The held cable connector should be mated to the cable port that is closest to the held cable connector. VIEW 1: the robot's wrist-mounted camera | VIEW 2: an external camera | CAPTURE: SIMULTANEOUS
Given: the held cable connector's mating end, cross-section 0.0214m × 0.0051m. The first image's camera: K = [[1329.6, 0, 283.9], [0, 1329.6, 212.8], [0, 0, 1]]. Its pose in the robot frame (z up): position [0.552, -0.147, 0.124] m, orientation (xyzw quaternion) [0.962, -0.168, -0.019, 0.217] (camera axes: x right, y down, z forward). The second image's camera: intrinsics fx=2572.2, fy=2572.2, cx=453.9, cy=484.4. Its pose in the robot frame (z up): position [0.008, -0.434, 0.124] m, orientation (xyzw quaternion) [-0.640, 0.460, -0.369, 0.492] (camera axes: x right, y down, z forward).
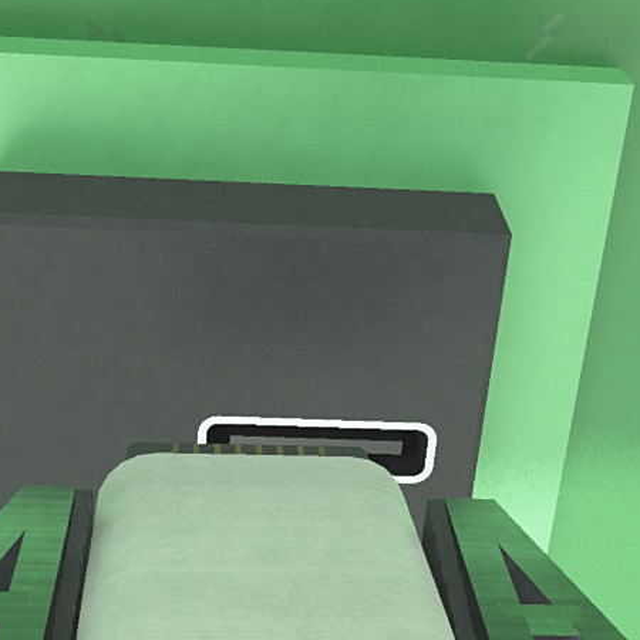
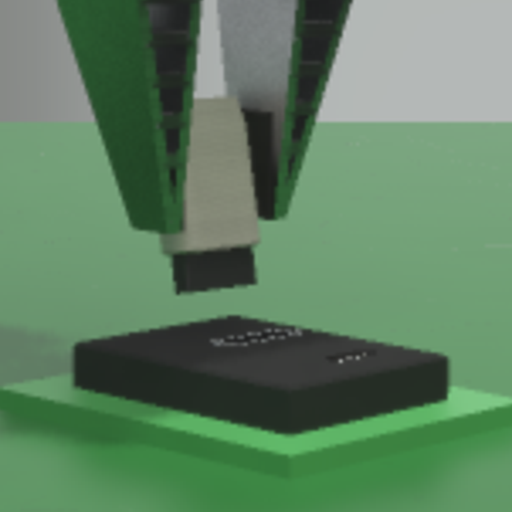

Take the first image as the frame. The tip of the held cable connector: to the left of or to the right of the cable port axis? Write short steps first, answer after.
Leading end at (246, 469), cable port at (316, 449)
Gap along the axis ≈ 11.0 mm
Pushed straight in, it lands at (245, 401)
Its miss has a component of 68.2 px to the left
Scale that way ≈ 10.22 px/mm
Offset = 68.2 / 10.22 = 6.7 mm
Answer: left
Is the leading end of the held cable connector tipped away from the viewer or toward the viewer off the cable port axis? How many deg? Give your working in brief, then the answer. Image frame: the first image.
Leading end at (246, 469)
20 mm back along its center line: (258, 581)
If it were straight, that would be at (249, 627)
The difference has a component of 41.2 px toward the viewer
At about 10.38 px/mm, that's 41.2 / 10.38 = 4.0 mm
Its back end leans asin(4.0 / 20) = 12° that way, so its leading end points away from the viewer
Answer: away, 12 degrees
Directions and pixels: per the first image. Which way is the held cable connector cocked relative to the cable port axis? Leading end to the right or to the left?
left
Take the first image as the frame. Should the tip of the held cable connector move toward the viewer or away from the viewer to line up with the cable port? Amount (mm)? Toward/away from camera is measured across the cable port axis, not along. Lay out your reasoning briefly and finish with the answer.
The first image: leading end at (246, 469), cable port at (316, 449)
The second image: leading end at (216, 289), cable port at (257, 337)
Let g be the gap along the axis, d the offset away from the first image's camera, and s the offset to the right in the first image
s ≈ -6.7 mm
In the first image it looks 1.1 mm out along the axis: 0.58 g + 0.82 d + 0.04 s = 1.1
In the second image it looks 10.6 mm out along the axis: 0.98 g - 0.12 d + 0.15 s = 10.6
Solving: g = 11.1 mm, d = -6.2 mm
Answer: away, 6.2 mm
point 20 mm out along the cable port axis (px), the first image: (330, 586)
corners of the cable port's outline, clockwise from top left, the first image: (206, 422), (430, 429), (423, 476), (204, 469)
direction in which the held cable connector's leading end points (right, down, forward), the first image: [-0.07, -0.23, 0.97]
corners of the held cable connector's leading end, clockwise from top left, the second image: (173, 294), (243, 285), (259, 284), (189, 293)
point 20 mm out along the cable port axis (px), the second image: (257, 248)
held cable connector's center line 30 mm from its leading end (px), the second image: (199, 153)
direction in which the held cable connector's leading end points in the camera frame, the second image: [0.12, 0.99, 0.10]
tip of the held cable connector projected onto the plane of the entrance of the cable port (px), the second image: (217, 338)
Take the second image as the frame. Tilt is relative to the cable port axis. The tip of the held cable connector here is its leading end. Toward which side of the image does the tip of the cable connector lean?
Right
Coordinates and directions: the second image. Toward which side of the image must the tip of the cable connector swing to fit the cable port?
Left
